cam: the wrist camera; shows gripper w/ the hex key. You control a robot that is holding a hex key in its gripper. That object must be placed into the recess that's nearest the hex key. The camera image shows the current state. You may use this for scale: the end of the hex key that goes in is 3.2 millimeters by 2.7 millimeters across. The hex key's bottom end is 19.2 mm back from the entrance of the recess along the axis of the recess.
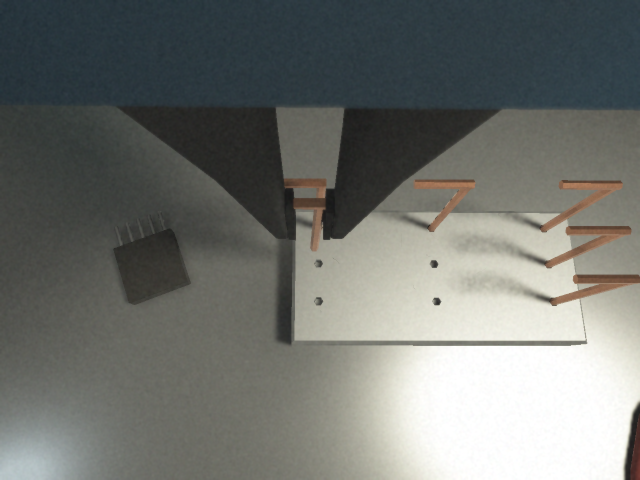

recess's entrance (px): x=318, y=263
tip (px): x=314, y=248
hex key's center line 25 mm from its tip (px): x=316, y=230
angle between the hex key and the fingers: 2°
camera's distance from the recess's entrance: 19.5 cm
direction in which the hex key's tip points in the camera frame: [-0.04, 0.24, 0.97]
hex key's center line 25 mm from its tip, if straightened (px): x=315, y=228
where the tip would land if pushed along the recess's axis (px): x=313, y=259
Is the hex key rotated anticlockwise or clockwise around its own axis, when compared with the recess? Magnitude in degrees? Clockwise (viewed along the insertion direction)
Hard to tell from this view: somewhere between 5° clockwise and 27° anticlockwise. I'd look again from closer, or from another side.
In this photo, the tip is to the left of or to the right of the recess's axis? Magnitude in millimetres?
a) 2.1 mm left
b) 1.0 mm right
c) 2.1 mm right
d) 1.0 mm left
a
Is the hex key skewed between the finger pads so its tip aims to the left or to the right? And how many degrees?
1° left
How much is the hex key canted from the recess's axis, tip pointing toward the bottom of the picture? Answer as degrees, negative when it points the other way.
-1
